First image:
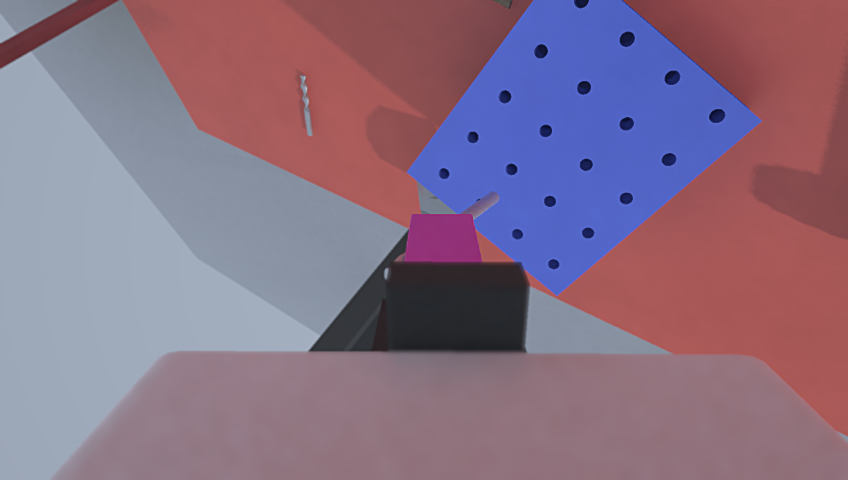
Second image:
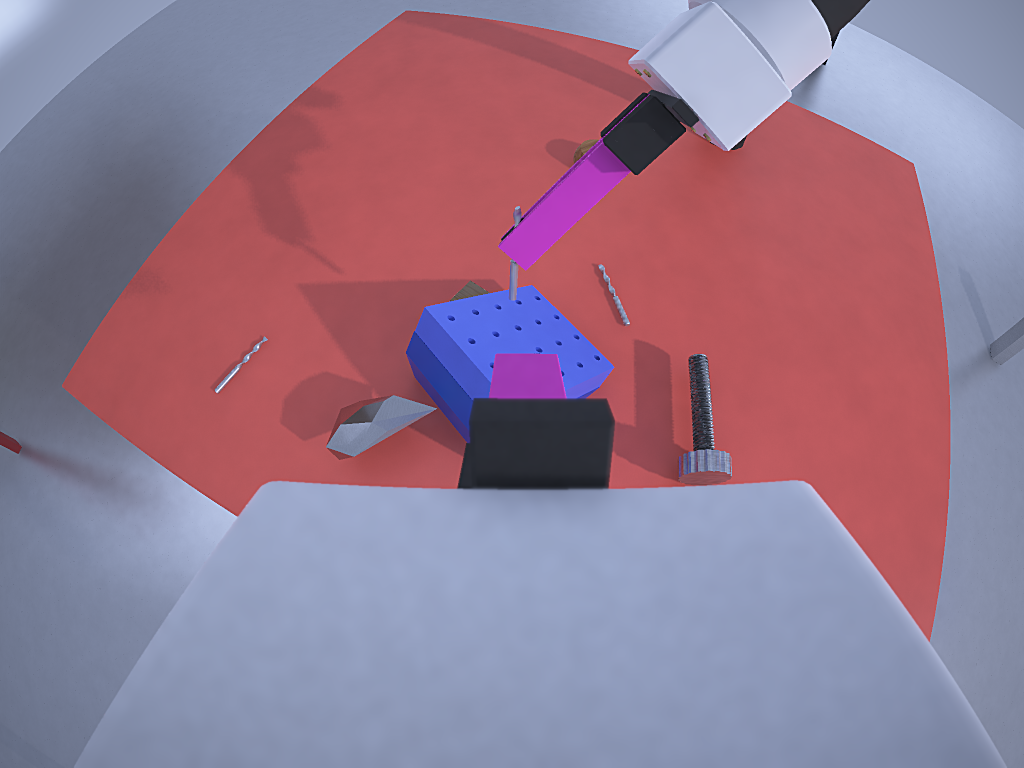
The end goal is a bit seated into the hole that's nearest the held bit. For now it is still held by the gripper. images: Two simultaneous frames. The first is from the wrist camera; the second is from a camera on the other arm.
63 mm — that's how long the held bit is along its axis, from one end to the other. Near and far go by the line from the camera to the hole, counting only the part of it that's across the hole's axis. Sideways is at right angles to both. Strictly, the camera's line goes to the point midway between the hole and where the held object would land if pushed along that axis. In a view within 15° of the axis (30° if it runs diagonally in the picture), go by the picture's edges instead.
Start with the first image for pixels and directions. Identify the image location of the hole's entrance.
(511,169)
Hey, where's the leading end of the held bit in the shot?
(494,196)
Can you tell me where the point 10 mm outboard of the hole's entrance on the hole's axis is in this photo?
(507,176)
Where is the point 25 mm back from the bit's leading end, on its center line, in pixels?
(457,223)
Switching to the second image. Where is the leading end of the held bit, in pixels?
(512,298)
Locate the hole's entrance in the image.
(495,334)
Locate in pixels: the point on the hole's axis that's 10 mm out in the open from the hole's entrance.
(501,323)
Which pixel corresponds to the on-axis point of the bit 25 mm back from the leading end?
(514,265)
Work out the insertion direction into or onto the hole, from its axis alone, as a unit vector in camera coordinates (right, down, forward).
[-0.40, 0.66, 0.63]
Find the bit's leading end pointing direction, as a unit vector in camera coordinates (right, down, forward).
[-0.04, 0.70, 0.72]
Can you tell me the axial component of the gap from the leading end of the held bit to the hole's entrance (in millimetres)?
30.8
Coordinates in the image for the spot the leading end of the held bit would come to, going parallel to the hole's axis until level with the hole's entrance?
(493,334)
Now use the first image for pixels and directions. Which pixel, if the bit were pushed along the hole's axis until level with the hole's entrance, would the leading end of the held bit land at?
(507,172)
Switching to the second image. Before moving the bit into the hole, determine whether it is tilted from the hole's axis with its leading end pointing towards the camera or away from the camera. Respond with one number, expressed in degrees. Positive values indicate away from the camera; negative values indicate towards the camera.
8
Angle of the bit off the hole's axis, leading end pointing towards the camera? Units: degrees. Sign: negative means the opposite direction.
-8
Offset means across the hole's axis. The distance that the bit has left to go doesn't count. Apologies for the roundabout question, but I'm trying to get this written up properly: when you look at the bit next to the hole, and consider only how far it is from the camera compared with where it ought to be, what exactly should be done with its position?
Move it farther from the camera
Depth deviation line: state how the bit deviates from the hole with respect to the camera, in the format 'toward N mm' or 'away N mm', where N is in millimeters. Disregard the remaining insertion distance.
toward 1.7 mm
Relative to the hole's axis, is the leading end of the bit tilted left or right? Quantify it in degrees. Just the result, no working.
20 degrees right
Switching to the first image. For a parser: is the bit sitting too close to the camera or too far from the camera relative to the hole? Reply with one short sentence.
It is too far from the camera.
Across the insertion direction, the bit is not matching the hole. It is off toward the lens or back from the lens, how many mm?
Back from the lens, 2.0 mm.
